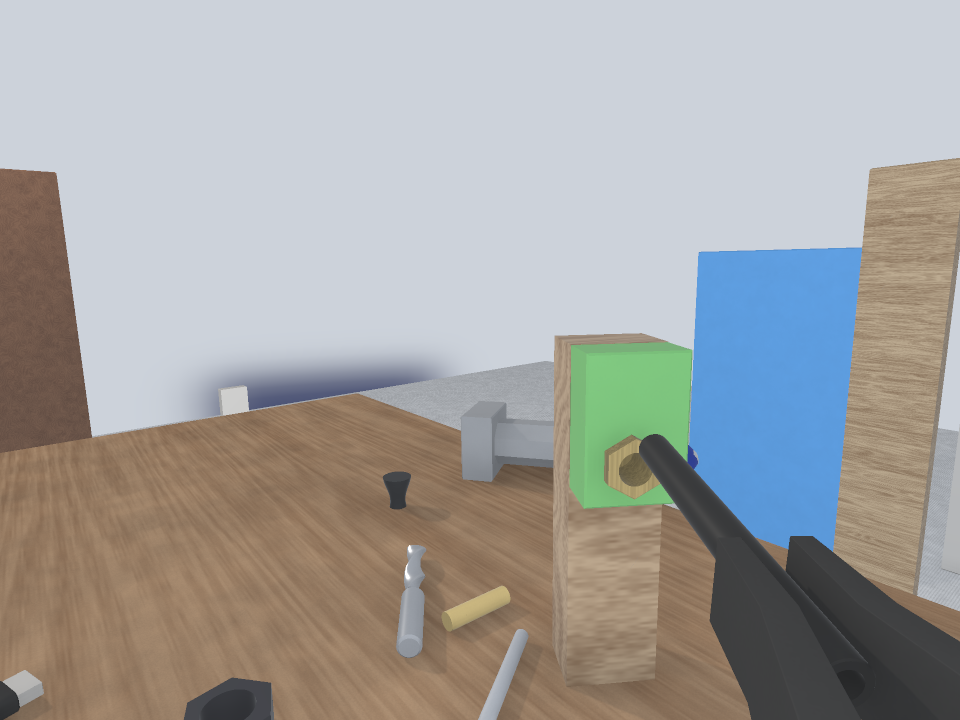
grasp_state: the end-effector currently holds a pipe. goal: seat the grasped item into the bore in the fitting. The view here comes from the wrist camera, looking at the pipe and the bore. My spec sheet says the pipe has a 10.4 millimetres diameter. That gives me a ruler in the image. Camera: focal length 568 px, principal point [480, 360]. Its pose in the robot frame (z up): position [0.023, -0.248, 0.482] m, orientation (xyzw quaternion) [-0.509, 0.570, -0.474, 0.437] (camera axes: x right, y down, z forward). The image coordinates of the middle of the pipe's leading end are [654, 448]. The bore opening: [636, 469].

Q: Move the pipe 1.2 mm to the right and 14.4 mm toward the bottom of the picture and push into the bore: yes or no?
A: No. Swing the pipe's tail end 5° to the right and 4° toward the top of the picture, pivoting on its tip. Then make that move, and guide it straight in.

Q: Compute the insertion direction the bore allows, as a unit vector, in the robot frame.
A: [1.00, 0.00, 0.00]

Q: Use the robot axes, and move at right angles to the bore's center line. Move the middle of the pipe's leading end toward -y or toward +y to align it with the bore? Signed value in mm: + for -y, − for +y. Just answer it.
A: 1.0
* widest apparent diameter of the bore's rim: 35 px
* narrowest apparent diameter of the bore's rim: 32 px
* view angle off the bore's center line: 29°
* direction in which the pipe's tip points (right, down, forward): [-0.02, -0.24, 0.97]
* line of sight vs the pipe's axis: 28°
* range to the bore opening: 22.5 cm
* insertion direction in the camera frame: [-0.10, -0.17, 0.98]
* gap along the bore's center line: 18.1 mm
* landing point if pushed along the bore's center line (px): [634, 432]
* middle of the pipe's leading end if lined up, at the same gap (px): [655, 488]
